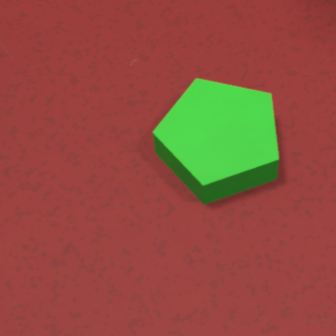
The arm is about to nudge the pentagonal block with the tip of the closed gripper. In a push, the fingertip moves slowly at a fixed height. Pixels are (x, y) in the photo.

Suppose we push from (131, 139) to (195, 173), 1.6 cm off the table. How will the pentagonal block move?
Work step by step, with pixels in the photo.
In the photo, it goes mostly right.
The center of mass is at (220, 139). Projected to the push's height, it's at (220, 134).
The push's line passes below the center of mass.
Pushing right, below the center of mass, turns it counterclockwise.
Answer: It slides, and turns counterclockwise by about 35° (seen from above).
